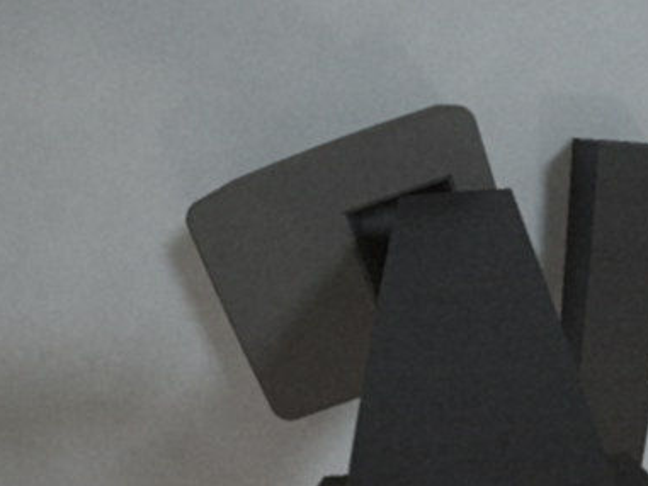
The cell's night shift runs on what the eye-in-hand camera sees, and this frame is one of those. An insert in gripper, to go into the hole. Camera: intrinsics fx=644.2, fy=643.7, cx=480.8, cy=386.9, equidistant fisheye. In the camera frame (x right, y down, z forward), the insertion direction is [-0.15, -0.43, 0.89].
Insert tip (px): (459, 243)
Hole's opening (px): (414, 246)
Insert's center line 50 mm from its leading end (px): (467, 355)
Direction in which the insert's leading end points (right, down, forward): [-0.06, -0.55, 0.83]
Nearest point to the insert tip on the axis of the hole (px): (414, 250)
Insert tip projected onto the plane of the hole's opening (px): (457, 239)
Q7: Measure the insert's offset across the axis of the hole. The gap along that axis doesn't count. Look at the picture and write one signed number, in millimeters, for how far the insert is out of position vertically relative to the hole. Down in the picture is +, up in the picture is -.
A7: -1 mm
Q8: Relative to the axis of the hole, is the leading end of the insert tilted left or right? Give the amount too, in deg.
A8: Right, 5.2 degrees
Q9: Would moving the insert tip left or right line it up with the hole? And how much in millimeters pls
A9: Left, 10 mm
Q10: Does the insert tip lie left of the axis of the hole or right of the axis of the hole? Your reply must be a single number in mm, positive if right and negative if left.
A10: 10
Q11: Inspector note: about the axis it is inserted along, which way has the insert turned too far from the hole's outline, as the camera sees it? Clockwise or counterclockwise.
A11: clockwise
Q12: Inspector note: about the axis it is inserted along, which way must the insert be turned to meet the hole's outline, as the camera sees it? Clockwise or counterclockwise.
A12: counterclockwise
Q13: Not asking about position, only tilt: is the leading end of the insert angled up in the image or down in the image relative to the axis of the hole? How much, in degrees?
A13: Up, 7.8 degrees
